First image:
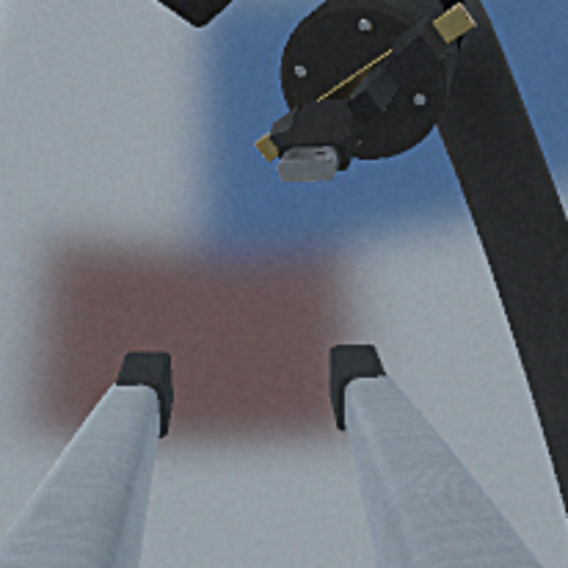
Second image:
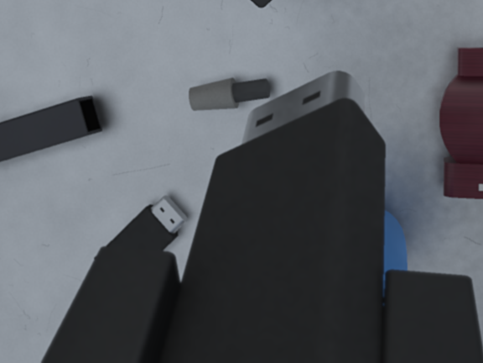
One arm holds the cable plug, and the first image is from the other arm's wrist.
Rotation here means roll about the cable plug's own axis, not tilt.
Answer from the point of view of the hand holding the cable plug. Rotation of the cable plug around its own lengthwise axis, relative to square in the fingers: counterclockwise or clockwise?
counterclockwise
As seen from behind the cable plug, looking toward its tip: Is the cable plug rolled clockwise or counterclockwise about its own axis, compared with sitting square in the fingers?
counterclockwise
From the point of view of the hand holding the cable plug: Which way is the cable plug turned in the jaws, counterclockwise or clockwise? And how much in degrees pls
30.8 deg counterclockwise
